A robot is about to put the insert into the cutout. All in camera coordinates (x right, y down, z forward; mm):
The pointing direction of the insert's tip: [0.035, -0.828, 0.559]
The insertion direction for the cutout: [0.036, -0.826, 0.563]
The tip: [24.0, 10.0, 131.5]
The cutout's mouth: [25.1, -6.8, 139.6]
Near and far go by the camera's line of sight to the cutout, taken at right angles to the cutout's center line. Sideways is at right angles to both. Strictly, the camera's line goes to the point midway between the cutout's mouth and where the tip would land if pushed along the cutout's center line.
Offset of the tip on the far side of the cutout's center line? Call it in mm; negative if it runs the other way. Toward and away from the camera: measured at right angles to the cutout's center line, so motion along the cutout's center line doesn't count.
3
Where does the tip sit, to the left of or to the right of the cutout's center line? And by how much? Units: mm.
1 mm left
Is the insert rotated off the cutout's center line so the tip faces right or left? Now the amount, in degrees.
0°
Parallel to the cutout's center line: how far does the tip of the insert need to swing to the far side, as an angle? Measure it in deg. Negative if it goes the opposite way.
0
